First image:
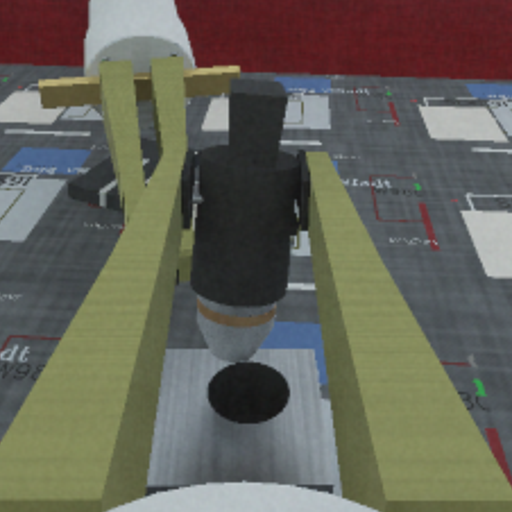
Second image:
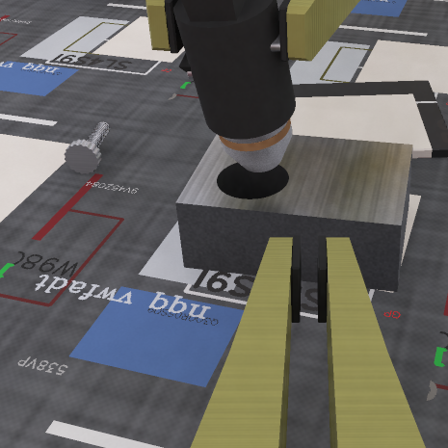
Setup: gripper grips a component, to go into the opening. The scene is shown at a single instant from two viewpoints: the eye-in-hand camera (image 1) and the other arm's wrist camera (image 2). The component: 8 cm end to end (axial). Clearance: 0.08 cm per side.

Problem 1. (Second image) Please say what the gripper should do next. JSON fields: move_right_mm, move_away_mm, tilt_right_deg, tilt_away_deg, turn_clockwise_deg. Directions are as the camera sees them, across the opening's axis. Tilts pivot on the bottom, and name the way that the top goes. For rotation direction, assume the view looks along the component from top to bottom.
{"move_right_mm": -3.5, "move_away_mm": 5.5, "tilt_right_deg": 8, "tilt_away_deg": 9, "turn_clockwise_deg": 0}
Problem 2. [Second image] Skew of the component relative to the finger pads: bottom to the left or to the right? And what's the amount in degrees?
right, 5°
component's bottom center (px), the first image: x=232, y=350
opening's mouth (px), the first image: x=248, y=391
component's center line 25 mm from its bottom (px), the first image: x=239, y=270
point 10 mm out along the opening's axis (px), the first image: x=248, y=363
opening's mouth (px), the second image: x=252, y=178
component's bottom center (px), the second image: x=262, y=158
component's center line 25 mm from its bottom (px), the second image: x=247, y=98
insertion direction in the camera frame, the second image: [0.01, 0.86, 0.52]
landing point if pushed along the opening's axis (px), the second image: x=263, y=186
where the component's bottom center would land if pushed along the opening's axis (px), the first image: x=232, y=380
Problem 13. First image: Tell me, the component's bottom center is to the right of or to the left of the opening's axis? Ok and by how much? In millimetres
left, 4.9 mm
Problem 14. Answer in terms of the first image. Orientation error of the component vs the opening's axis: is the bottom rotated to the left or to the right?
left
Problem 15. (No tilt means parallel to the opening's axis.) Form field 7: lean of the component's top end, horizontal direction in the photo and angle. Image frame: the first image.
Right, 5°
